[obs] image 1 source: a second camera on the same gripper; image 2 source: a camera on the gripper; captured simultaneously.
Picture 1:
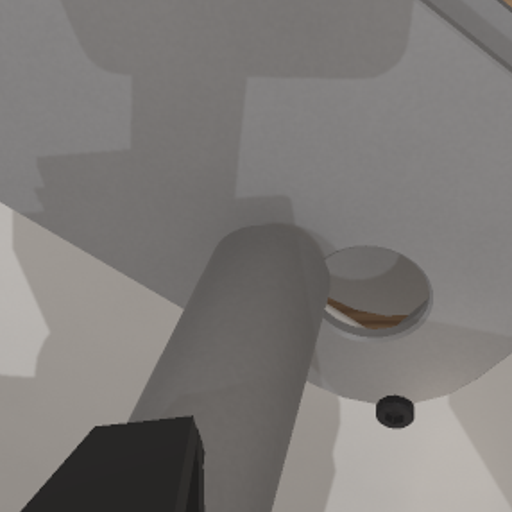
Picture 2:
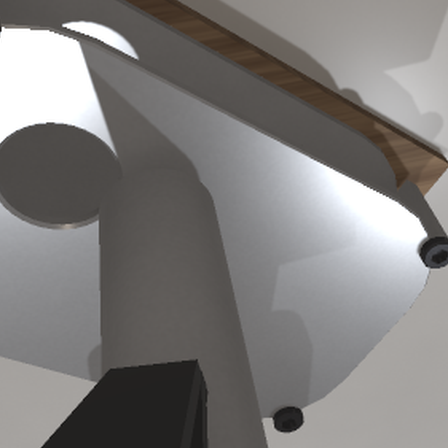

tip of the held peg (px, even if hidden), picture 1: (272, 270)
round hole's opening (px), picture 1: (369, 296)
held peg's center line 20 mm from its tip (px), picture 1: (239, 358)
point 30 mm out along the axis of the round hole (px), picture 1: (349, 452)
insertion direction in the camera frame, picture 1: [0.12, -0.62, 0.78]
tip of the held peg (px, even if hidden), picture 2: (157, 207)
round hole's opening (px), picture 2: (57, 178)
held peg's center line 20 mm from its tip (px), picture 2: (167, 293)
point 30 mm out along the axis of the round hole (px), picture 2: (37, 307)
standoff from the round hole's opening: 3 mm
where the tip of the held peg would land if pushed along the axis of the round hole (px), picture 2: (156, 198)
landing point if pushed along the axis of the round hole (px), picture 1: (275, 259)
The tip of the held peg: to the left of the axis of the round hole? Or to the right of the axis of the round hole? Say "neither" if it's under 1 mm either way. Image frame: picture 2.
right
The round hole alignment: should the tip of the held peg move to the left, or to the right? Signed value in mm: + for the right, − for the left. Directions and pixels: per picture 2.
-15
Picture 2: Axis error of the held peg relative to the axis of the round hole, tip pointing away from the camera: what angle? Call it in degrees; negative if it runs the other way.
-3
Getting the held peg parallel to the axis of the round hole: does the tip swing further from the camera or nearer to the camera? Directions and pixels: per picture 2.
further
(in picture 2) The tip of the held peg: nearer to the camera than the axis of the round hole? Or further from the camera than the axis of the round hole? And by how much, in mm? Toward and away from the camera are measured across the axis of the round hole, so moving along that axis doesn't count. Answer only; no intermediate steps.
3 mm further
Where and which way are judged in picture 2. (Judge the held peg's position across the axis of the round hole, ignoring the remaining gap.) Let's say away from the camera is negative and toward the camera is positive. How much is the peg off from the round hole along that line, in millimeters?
-3 mm
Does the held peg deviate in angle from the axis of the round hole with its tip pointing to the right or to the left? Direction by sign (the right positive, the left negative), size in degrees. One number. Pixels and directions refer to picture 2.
-3
